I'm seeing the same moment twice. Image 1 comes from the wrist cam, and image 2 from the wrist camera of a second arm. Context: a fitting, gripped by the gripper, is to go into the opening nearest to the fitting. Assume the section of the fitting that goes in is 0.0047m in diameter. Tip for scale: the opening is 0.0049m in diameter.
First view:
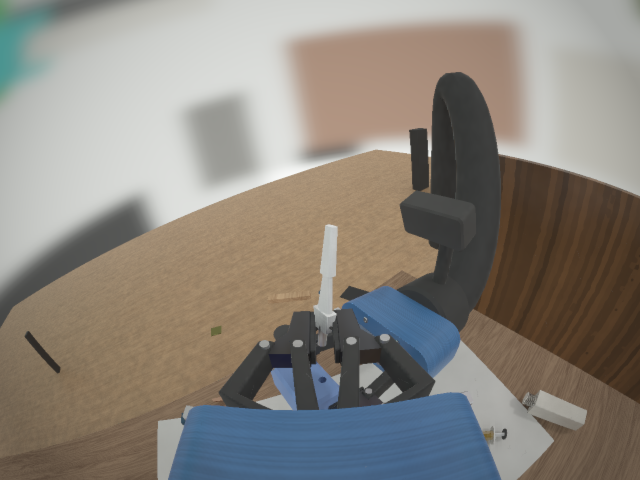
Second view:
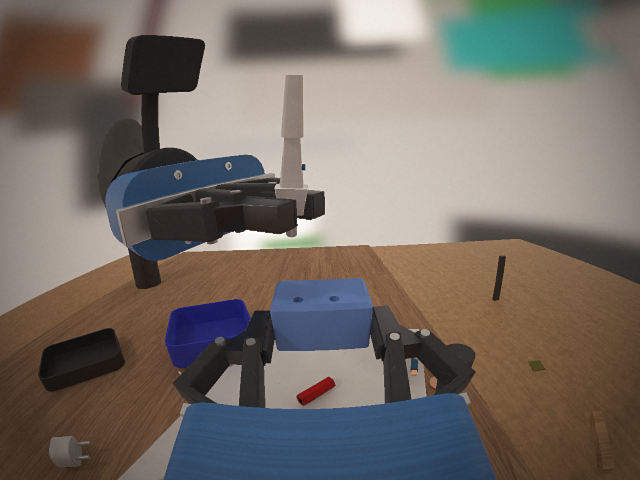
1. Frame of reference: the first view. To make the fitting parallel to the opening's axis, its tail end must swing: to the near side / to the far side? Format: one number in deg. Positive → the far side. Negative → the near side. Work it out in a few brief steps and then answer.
If it were straight, the fitting would be seen about 43° from end-on
It's seen about 53° from end-on
Its tail end leans 53 - 43 = 10° to the far side, so its tip points to the near side
=> -10
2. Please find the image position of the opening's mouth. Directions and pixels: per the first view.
[322, 379]
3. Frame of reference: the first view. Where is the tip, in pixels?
[321, 344]
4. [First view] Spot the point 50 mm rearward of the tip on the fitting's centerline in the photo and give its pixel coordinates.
[329, 256]
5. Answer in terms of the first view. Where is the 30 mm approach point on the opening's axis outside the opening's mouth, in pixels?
[320, 349]
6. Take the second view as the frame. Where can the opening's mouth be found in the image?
[297, 299]
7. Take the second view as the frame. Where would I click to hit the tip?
[291, 234]
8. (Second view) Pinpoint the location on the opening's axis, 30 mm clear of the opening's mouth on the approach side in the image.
[293, 242]
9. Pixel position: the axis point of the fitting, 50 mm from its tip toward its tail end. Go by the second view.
[292, 113]
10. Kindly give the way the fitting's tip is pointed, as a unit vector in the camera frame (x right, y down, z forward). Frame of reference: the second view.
[-0.05, 0.86, 0.51]
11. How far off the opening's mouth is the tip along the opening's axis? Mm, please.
33.8 mm
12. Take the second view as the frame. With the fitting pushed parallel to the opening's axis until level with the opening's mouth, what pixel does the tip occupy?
[297, 301]
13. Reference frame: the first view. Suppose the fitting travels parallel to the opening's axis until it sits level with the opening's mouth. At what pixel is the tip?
[324, 379]
